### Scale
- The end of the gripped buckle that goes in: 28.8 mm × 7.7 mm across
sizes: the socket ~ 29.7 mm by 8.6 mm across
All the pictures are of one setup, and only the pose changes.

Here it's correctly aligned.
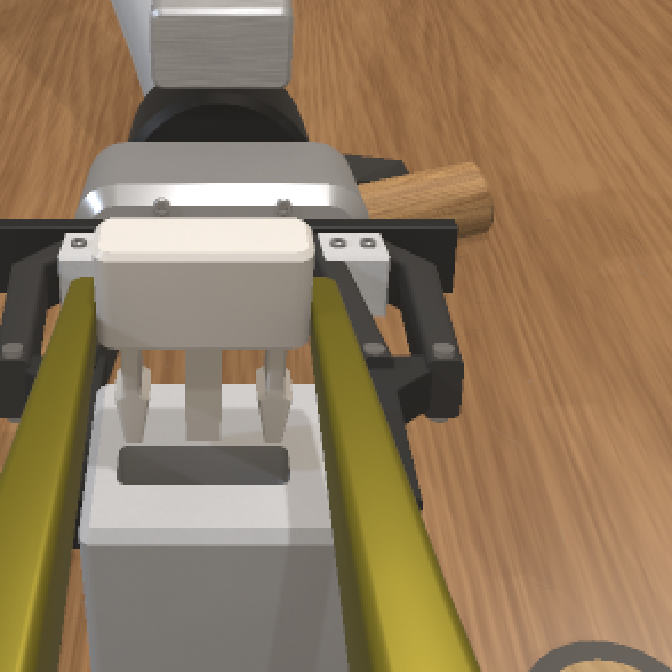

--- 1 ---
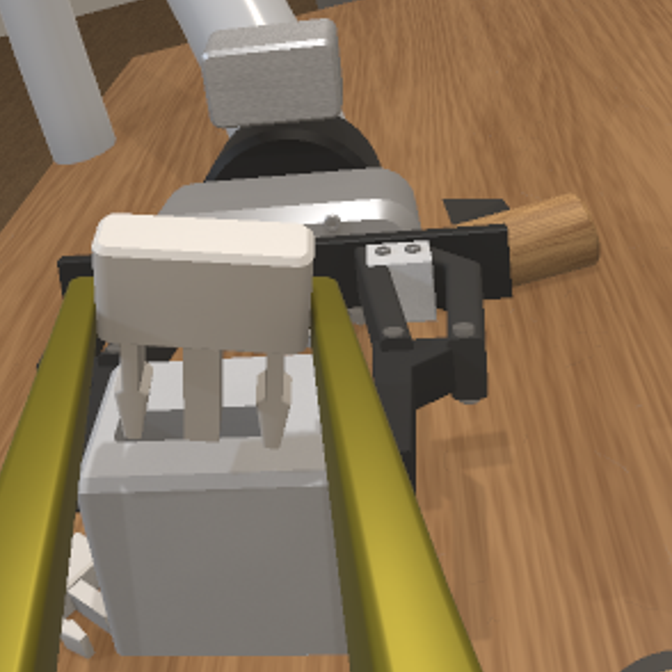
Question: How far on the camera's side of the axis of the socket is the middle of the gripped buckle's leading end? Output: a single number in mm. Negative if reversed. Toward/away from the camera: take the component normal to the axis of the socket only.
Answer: 12.3

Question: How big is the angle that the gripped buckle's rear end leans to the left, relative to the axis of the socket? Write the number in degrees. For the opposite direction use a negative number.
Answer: -8

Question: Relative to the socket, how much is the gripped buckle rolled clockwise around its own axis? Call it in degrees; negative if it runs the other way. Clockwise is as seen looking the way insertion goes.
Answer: -1

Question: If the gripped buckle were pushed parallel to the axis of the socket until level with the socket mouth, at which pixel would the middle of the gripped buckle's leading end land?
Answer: (211, 466)

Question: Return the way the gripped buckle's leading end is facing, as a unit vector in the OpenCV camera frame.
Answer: [0.00, 0.87, 0.50]

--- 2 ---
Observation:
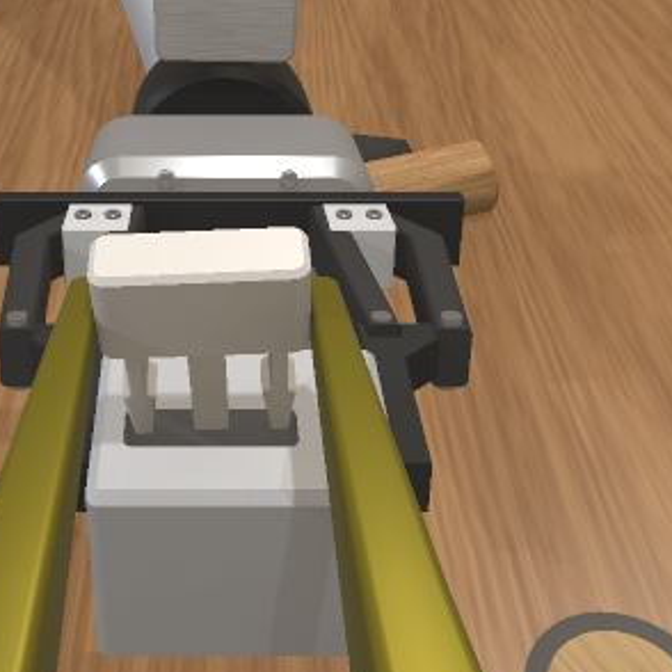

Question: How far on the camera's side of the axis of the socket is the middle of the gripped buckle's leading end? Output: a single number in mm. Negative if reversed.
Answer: -2.2

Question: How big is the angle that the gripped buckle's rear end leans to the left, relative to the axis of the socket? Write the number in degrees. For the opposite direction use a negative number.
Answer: 3

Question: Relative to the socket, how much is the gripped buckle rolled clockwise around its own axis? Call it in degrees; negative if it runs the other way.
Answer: 0

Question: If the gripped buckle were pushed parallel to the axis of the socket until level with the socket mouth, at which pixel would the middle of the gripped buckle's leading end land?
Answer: (211, 418)

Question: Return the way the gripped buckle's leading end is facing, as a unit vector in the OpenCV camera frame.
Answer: [0.06, 0.77, 0.63]

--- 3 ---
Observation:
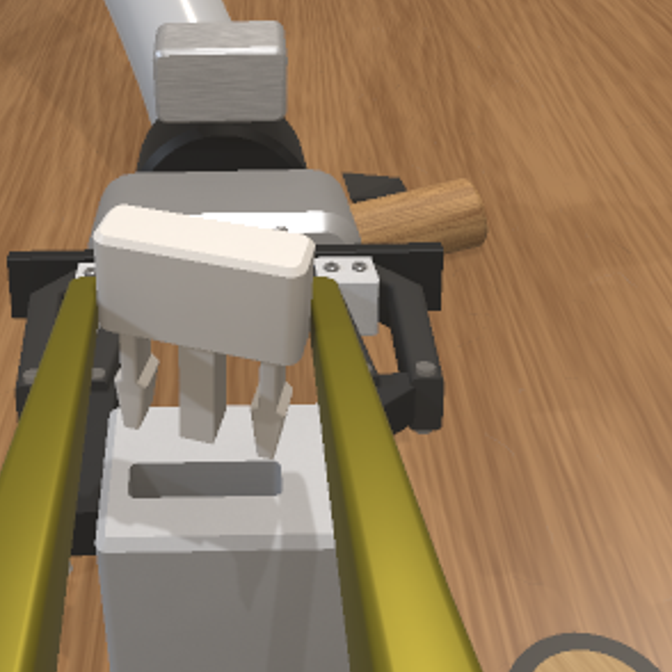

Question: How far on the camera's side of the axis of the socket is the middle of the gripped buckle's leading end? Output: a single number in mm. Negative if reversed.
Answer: 13.7

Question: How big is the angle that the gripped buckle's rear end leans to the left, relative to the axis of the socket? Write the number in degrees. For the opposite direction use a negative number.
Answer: -1

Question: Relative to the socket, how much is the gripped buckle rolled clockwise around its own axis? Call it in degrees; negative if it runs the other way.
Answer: 16

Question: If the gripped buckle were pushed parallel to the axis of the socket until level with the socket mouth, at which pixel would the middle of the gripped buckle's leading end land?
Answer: (207, 538)

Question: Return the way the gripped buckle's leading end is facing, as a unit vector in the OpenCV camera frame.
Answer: [0.00, 0.87, 0.50]

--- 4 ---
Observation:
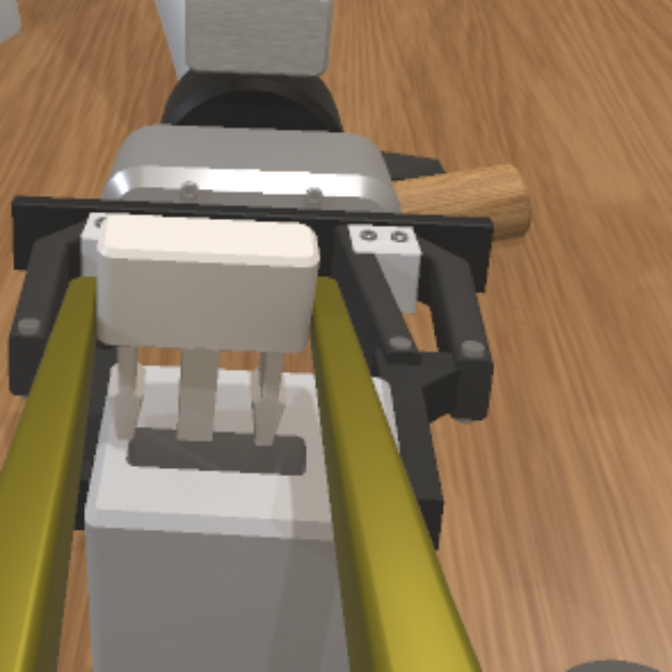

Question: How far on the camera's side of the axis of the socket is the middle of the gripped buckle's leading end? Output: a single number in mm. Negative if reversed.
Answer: -3.3

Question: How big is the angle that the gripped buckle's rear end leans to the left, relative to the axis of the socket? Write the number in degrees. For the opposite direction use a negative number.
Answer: -2

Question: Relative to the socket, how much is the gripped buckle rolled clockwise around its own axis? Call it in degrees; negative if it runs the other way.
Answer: -3

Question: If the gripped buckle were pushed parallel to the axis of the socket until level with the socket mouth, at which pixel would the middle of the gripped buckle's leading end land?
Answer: (194, 435)

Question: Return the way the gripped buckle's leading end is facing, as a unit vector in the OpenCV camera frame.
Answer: [-0.06, 0.86, 0.50]

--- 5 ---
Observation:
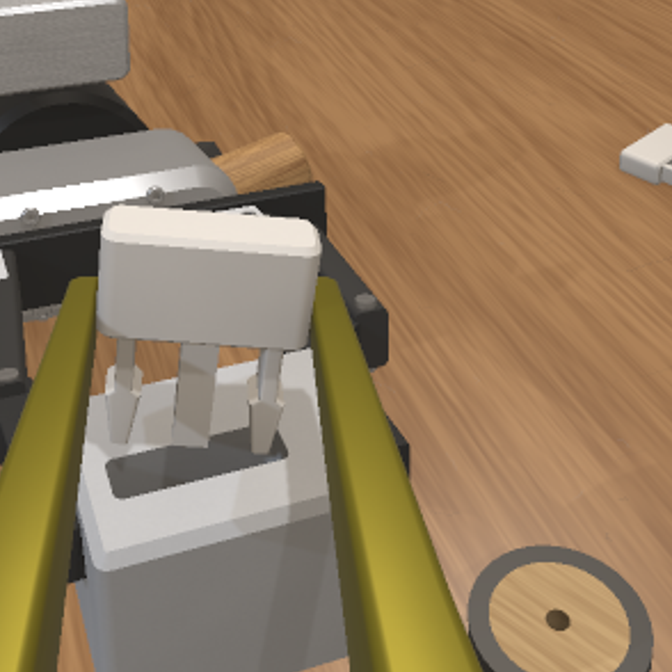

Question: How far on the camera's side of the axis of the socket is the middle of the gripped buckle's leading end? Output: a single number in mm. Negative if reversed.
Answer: -3.4

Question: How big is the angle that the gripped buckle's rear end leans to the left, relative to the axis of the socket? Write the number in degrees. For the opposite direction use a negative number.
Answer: -5

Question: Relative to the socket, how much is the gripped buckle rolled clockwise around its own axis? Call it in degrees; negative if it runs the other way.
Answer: 18

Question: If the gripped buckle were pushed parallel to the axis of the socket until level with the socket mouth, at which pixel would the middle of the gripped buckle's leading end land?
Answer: (190, 443)

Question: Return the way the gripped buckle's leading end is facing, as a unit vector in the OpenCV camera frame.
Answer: [-0.09, 0.91, 0.40]
